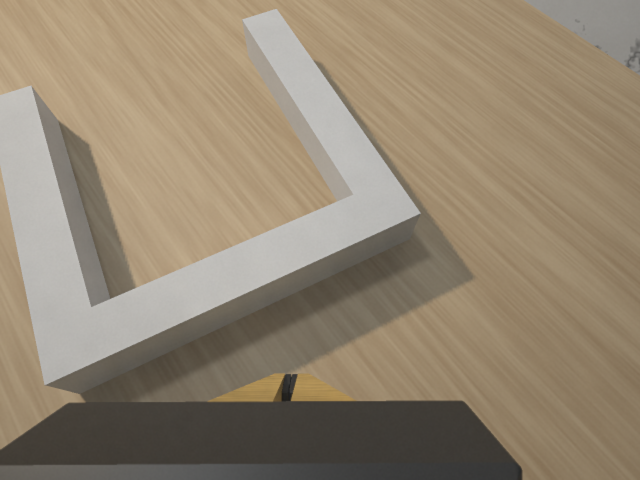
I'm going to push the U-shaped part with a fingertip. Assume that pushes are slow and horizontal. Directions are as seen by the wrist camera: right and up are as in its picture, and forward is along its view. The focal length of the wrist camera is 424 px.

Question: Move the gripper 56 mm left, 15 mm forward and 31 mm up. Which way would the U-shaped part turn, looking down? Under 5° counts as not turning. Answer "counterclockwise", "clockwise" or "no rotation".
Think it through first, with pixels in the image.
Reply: The push goes from (291, 379) to (162, 296).
In the image, it goes mostly left.
The center of mass is at (207, 195).
The push's line passes below the center of mass.
Pushing left, below the center of mass, turns it clockwise.
Answer: clockwise

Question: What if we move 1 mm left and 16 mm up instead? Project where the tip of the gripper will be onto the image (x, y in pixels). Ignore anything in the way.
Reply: (288, 337)

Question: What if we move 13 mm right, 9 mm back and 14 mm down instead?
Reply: (325, 425)

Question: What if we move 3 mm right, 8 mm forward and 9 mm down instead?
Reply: (300, 394)

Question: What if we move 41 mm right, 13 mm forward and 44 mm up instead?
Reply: (389, 264)
